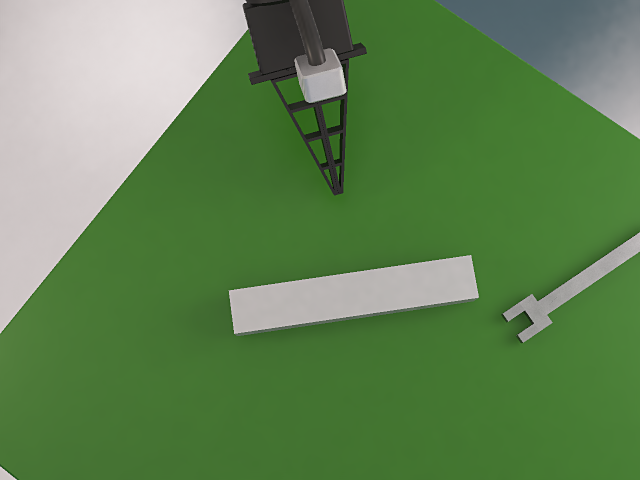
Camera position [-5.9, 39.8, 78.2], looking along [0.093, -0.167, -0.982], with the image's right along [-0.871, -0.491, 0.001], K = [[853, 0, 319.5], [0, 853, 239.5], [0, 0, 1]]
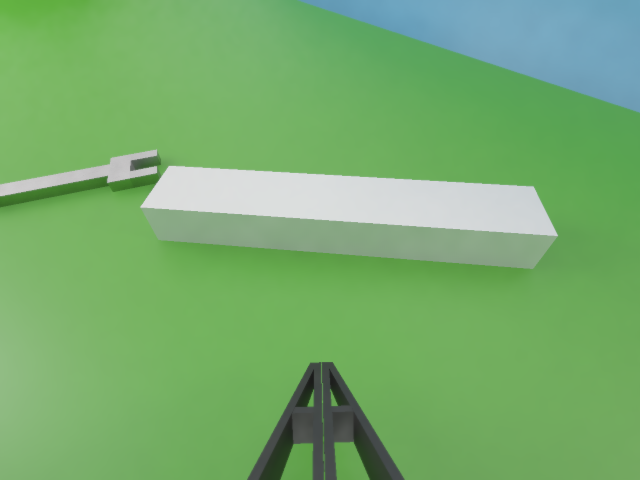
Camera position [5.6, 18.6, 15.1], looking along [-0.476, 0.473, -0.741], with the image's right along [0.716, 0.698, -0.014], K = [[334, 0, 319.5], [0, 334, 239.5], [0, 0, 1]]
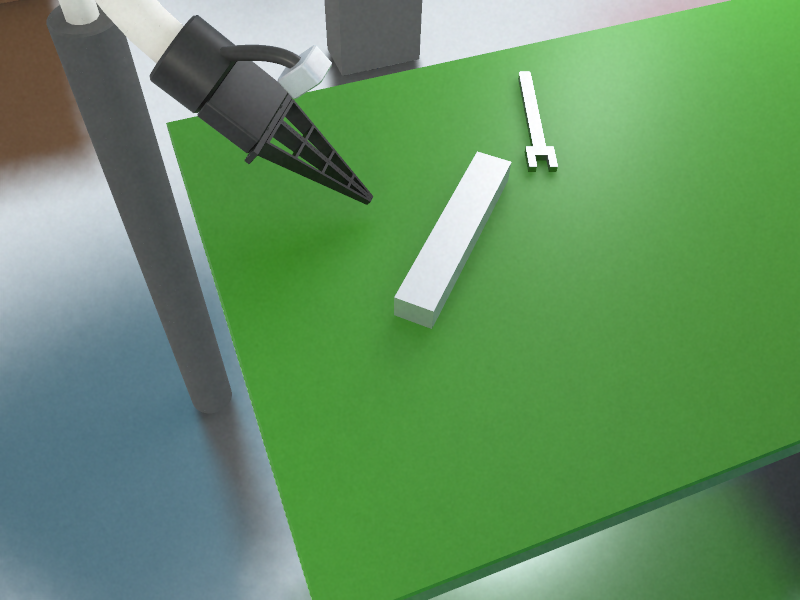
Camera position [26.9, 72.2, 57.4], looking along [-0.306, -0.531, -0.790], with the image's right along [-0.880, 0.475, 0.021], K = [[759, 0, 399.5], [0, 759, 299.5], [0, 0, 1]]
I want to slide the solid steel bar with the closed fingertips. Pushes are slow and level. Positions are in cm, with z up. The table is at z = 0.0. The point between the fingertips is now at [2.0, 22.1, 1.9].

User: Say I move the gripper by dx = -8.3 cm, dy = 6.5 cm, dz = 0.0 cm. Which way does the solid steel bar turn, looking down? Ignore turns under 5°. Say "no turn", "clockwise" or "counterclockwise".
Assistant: clockwise
